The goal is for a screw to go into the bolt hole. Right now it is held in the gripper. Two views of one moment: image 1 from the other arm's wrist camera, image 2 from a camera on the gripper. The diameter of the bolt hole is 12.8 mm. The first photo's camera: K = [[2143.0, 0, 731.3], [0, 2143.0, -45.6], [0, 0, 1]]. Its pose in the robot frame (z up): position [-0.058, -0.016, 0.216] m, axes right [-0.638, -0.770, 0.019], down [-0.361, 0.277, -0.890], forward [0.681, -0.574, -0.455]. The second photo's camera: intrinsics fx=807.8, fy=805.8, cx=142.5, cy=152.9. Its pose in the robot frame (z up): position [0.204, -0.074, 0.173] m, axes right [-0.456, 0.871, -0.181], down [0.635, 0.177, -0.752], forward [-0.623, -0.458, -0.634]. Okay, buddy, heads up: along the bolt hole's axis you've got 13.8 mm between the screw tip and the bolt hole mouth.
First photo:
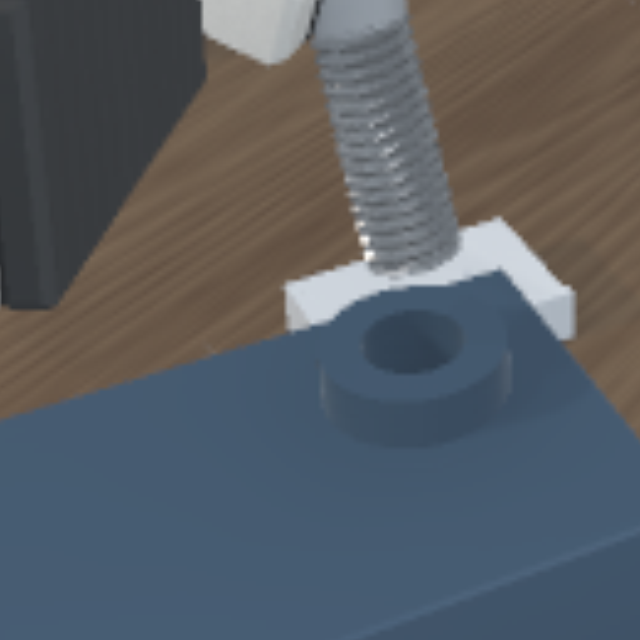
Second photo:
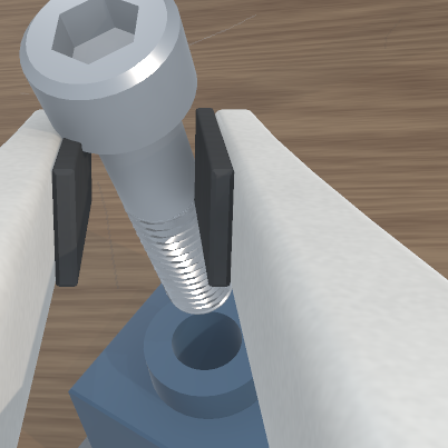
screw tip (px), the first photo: x=414, y=255
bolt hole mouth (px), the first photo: x=413, y=341
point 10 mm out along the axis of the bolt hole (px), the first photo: x=409, y=274
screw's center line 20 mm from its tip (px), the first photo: x=378, y=102
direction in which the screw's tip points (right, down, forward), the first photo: [0.17, 0.93, 0.31]
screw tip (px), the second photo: x=200, y=284
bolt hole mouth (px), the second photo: x=206, y=339
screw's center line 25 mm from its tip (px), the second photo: x=169, y=208
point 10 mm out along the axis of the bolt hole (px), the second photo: x=199, y=305
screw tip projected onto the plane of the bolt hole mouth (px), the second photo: x=210, y=333
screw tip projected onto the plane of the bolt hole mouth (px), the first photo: x=420, y=347
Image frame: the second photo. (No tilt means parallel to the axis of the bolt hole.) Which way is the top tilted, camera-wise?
Toward the camera.
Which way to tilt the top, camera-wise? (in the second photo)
Away from the camera.
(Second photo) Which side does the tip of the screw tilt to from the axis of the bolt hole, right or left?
right
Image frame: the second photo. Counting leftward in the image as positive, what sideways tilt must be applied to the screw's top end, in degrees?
-5°
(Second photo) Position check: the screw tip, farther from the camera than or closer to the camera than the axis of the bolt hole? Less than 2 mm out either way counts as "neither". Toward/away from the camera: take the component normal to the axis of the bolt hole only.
neither
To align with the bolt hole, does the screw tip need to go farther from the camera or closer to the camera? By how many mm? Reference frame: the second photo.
1.3 mm closer
